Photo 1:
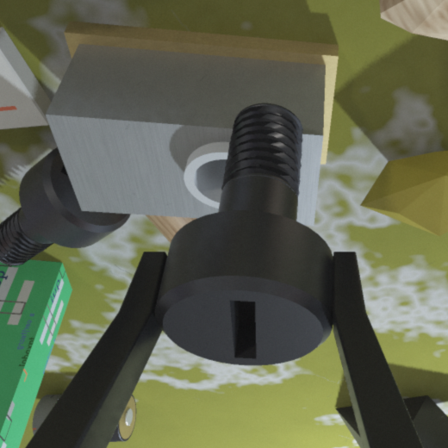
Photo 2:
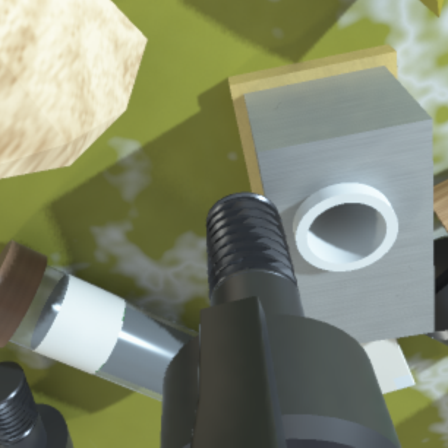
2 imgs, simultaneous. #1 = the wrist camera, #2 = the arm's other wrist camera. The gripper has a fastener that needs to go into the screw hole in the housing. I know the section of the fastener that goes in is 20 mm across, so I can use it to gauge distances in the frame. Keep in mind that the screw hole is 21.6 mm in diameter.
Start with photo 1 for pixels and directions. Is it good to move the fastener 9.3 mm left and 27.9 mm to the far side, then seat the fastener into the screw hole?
Yes. It's already straight, so go ahead.
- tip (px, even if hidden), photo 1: (268, 127)
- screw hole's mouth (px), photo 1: (228, 183)
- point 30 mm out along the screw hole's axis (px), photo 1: (215, 261)
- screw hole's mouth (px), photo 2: (346, 234)
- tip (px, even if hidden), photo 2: (242, 220)
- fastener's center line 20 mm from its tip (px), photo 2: (251, 279)
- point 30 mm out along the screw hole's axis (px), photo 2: (386, 329)
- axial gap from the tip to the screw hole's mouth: 1.6 mm
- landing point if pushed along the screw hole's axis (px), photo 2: (242, 216)
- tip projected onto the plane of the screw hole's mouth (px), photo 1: (268, 124)
